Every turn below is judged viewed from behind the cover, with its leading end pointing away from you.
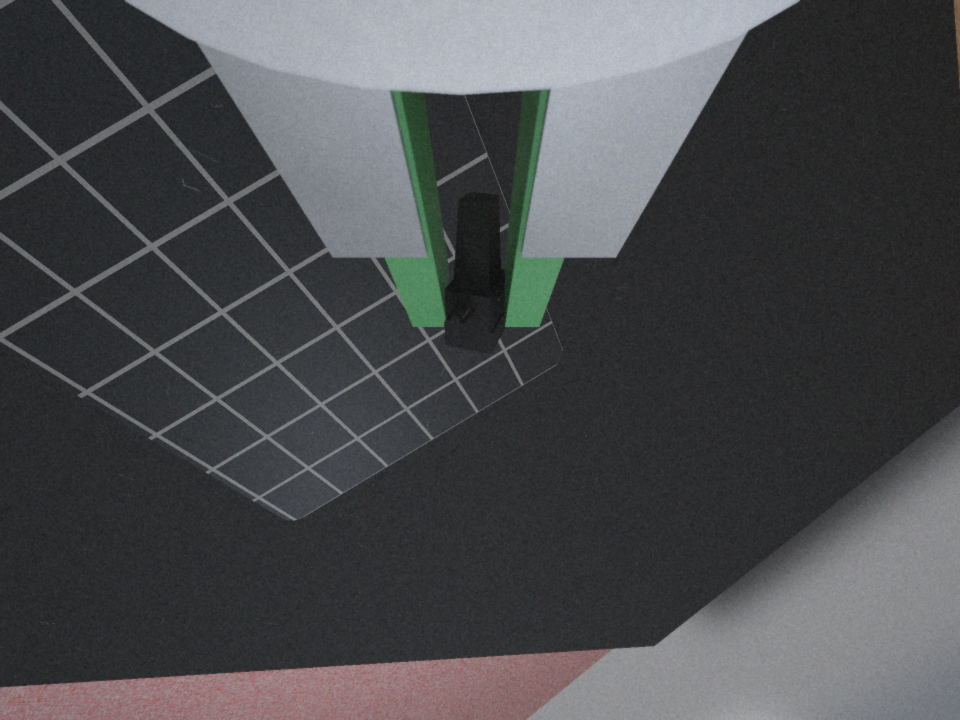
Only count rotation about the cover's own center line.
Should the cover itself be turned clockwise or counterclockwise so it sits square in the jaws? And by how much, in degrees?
18° counterclockwise
